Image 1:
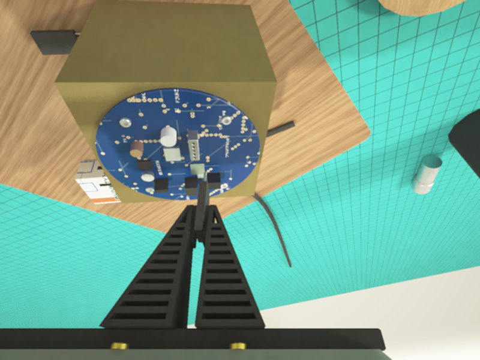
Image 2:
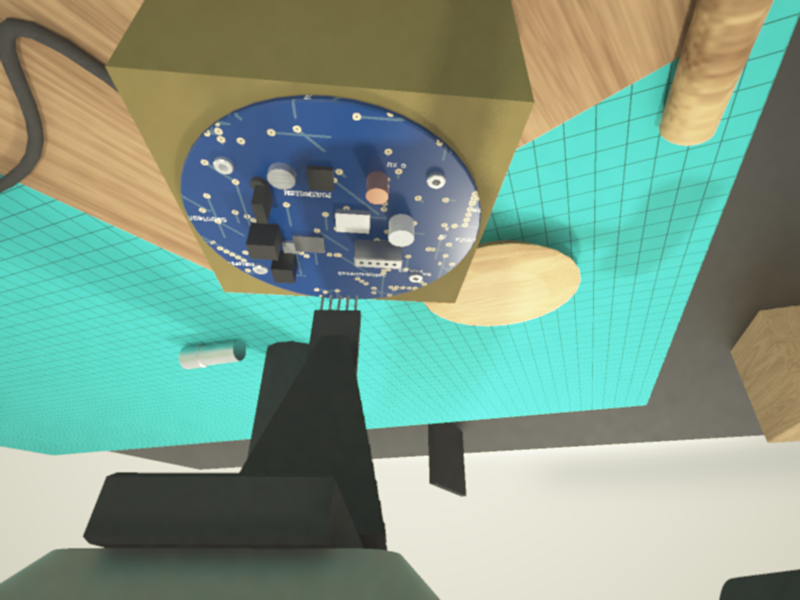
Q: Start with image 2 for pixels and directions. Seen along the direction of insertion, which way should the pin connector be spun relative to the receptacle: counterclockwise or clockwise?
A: It should be spun clockwise.
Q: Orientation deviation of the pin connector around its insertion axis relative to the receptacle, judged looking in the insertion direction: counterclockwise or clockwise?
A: counterclockwise
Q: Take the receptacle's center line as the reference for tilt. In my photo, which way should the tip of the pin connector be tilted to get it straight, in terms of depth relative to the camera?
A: Toward the camera
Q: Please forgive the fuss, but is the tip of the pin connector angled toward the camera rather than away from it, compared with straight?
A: No
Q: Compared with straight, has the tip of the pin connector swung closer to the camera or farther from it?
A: farther
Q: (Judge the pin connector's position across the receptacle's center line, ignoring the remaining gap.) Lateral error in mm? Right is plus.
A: -11 mm
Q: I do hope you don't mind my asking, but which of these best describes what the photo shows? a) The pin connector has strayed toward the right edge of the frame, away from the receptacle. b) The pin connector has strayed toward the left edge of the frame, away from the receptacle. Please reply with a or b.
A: b
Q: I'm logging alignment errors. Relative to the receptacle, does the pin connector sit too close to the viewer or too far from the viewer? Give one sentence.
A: It sits too far from the viewer.
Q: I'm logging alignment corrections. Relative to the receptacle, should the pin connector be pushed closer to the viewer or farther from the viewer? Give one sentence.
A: It should be pushed closer to the viewer.
